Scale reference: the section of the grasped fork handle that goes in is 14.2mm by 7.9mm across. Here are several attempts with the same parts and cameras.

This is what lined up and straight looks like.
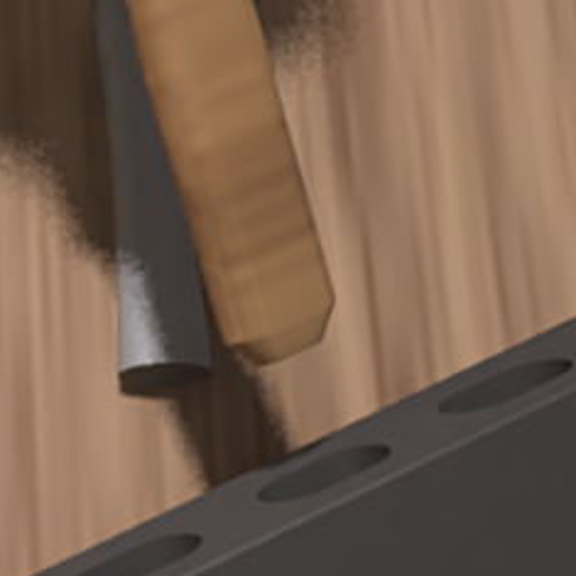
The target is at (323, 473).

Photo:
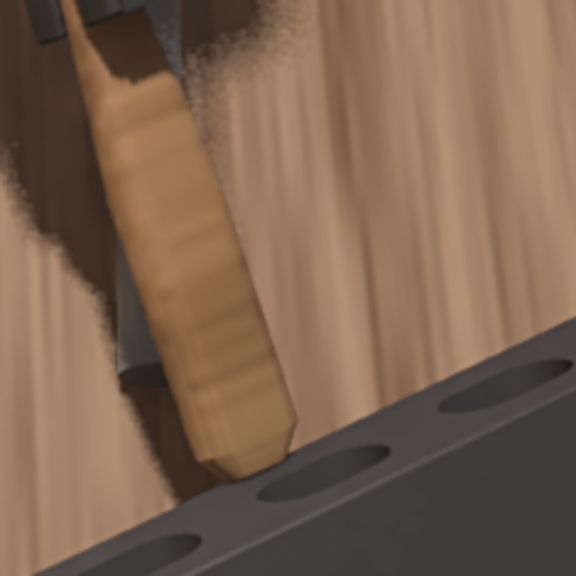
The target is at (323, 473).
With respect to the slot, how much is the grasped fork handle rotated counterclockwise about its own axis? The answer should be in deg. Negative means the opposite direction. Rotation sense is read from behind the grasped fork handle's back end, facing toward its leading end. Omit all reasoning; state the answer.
0

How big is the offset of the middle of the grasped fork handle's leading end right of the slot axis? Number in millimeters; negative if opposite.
-7.5

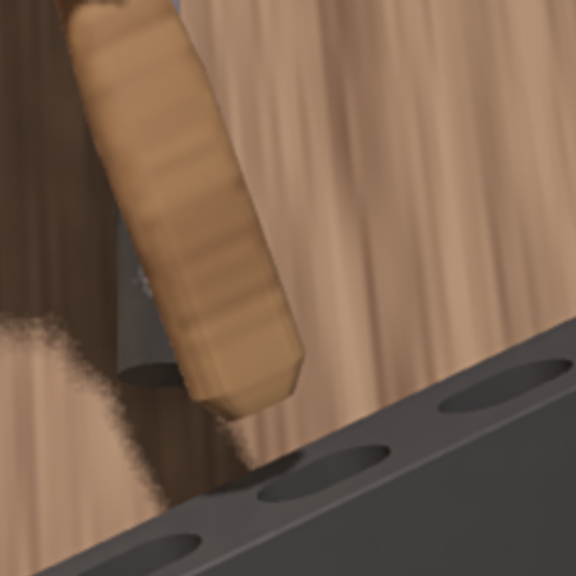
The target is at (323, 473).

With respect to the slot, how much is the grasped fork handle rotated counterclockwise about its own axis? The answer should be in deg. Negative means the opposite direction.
-10

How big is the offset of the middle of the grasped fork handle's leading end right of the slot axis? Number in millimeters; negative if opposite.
-4.8

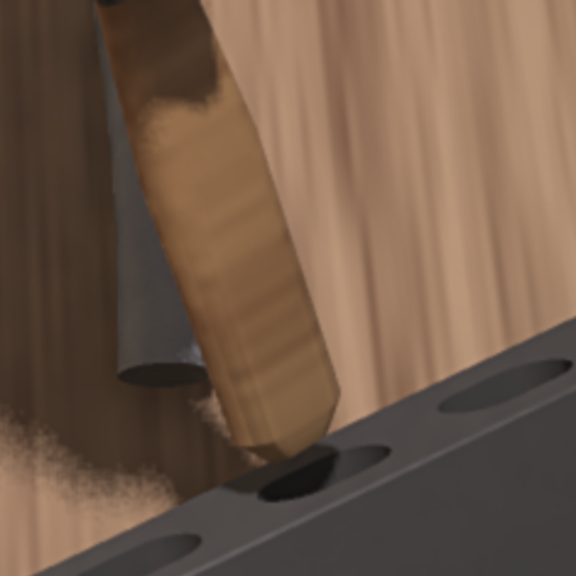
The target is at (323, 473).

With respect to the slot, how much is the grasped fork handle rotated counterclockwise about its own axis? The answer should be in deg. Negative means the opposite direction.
-1

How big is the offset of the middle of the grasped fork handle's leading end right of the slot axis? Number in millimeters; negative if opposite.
-2.1
